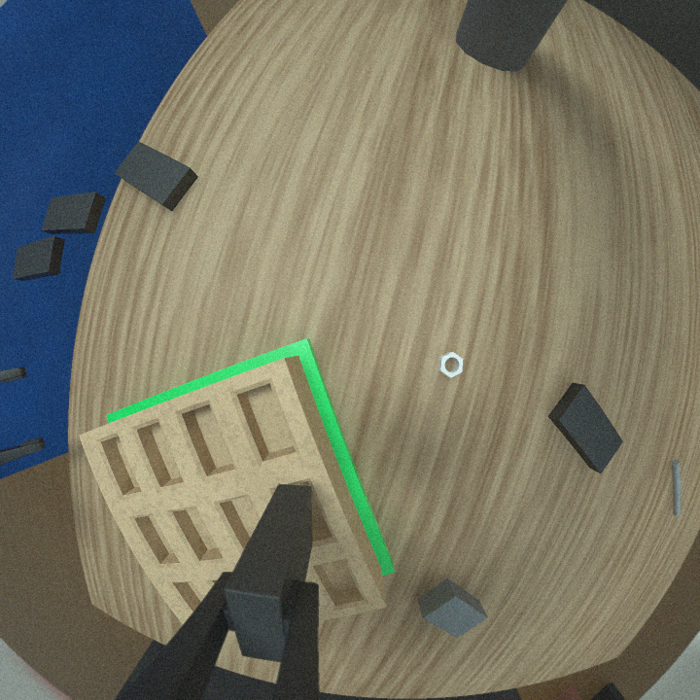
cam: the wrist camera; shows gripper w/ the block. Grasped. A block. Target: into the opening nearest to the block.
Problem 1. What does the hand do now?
Twist the block 20.8° anticlockwise, as seen from its back end. Move the block 3.5 mm to the right and 6.5 mm away from the viewer. Then guide it straight in.
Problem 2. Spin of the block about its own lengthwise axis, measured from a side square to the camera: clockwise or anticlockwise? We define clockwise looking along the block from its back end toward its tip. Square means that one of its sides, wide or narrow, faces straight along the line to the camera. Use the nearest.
anticlockwise
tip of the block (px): (296, 515)
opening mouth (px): (303, 516)
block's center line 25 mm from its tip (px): (285, 547)
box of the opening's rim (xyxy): [274, 482, 332, 546]
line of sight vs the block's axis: 31.7°
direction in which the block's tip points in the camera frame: [-0.01, -0.03, 1.00]
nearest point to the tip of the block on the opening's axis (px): (300, 529)
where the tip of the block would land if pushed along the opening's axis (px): (299, 503)
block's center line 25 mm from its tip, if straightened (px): (285, 547)
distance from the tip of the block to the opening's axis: 7.4 mm
